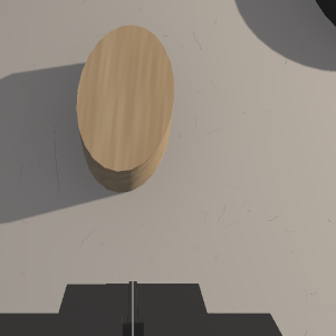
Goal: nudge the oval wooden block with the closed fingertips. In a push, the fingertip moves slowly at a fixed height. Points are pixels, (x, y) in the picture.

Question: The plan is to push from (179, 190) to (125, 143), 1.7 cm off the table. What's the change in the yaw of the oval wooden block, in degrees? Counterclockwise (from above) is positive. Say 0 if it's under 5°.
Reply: -29
